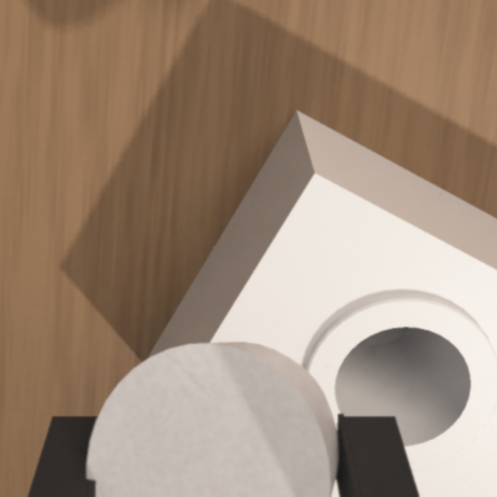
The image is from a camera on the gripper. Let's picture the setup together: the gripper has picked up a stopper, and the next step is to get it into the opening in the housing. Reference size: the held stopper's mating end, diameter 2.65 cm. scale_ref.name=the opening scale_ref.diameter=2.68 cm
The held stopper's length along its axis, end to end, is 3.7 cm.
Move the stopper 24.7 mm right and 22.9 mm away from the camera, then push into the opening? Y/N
No. Swing the stopper's back end 7 degrees right and 30 degrees away from the camera, pivoting on its leading end. Then make that move, and slide it straight in.
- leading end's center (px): (263, 424)
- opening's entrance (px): (402, 387)
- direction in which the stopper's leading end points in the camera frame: [0.22, 0.23, 0.95]
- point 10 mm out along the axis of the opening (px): (413, 419)
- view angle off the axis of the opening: 35 degrees
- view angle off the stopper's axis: 13 degrees
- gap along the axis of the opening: 34.8 mm
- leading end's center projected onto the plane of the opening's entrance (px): (255, 310)
